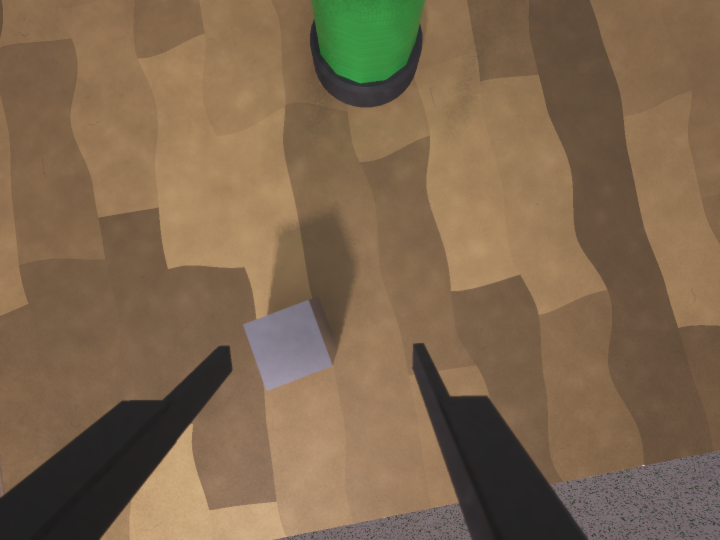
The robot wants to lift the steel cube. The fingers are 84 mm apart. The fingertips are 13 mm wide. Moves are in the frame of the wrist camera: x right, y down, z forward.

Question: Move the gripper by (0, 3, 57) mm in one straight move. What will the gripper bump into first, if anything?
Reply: The steel cube
